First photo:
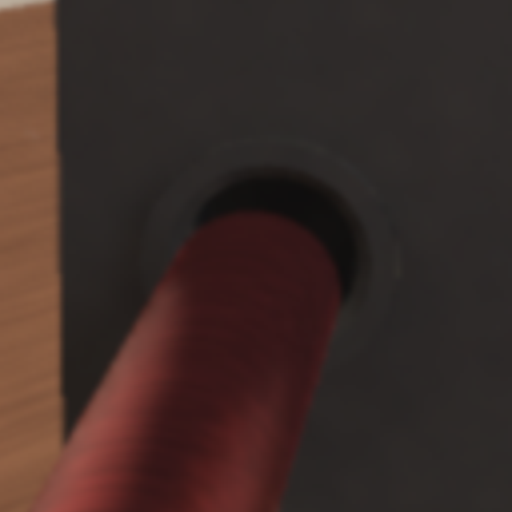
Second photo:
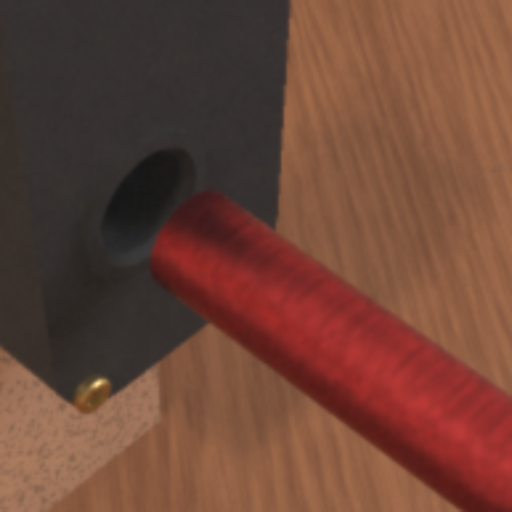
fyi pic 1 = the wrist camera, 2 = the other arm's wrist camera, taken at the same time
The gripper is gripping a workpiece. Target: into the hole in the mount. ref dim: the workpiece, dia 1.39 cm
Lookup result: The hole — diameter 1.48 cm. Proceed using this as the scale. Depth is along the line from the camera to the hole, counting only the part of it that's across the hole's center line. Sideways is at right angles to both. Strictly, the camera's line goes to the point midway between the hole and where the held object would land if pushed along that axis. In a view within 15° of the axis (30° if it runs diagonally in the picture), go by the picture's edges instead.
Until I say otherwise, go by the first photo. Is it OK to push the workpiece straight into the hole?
Yes. It's lined up and straight, so guide it straight in.
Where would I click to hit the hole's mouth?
(268, 264)
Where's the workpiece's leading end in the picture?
(253, 294)
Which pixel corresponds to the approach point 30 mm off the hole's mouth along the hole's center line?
(208, 405)
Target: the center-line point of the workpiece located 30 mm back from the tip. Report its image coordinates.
(185, 450)
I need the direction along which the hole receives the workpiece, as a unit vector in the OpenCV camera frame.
[-0.02, -0.15, 0.99]
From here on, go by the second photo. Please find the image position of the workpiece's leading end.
(189, 238)
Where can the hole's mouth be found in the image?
(148, 208)
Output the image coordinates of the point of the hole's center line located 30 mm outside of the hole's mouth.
(320, 332)
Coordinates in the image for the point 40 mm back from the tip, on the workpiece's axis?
(432, 415)
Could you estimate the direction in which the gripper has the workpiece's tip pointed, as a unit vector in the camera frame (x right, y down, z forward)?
[-0.71, -0.59, 0.39]
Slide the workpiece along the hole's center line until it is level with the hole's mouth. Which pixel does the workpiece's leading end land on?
(147, 208)
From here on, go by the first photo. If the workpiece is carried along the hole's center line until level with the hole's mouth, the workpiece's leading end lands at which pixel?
(266, 264)
